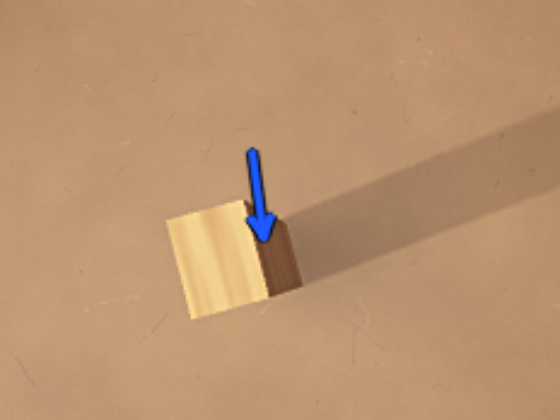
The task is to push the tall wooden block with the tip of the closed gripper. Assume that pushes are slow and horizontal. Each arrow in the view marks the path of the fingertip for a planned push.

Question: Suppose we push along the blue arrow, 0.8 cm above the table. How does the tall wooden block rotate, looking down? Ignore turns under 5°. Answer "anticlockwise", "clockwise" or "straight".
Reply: straight
